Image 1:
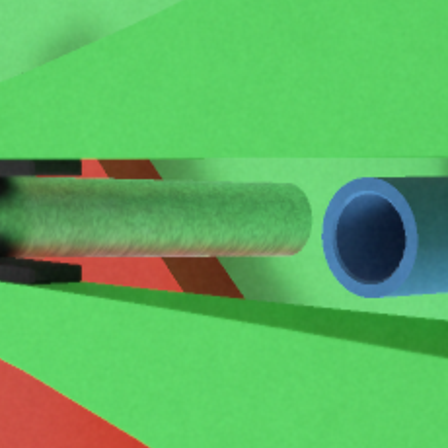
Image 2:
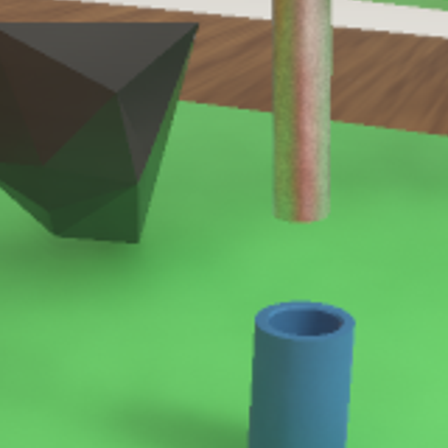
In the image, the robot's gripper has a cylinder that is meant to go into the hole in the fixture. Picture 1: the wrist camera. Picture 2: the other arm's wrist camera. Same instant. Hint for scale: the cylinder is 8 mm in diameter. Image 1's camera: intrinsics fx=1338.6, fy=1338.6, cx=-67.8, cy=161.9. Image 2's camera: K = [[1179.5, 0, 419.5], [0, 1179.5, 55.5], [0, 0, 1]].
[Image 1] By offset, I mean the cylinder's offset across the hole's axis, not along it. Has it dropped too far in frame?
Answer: No
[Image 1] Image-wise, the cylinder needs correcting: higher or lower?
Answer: Lower
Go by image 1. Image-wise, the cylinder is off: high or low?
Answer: High
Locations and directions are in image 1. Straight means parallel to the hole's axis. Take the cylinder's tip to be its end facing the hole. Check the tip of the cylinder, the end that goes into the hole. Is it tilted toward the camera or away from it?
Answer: Toward the camera
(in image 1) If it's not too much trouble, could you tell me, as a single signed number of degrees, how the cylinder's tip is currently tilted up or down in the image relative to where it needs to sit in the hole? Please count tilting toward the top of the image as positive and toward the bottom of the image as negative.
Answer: -2°
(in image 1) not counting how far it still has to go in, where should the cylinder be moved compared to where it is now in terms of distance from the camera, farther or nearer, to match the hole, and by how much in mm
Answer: farther, 2.1 mm
